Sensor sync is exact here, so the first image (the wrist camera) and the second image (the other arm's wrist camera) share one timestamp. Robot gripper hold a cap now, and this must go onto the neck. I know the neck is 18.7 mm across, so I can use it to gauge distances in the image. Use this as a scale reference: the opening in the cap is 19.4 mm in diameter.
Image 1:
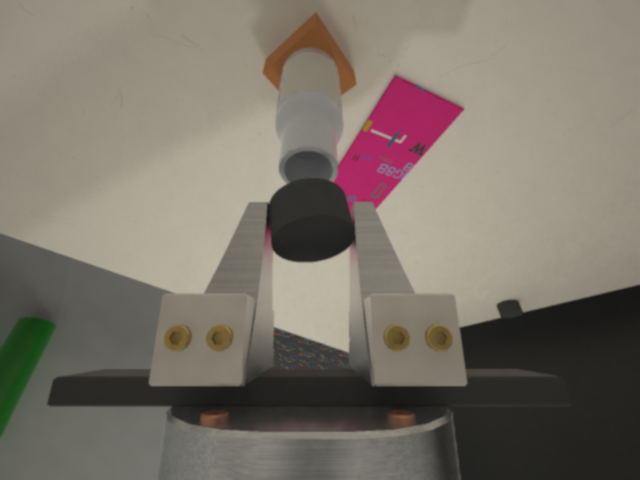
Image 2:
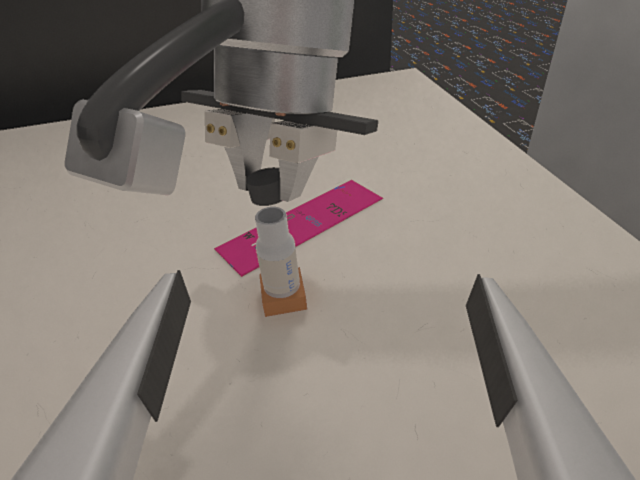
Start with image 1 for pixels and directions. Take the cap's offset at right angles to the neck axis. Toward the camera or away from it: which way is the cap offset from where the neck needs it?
Away

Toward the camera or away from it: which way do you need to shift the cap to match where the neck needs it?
Toward

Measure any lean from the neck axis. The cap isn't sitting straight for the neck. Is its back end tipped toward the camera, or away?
Away

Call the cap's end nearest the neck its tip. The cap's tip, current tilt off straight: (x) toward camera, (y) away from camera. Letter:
x

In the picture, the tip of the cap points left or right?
left

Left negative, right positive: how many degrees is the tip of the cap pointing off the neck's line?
-8°
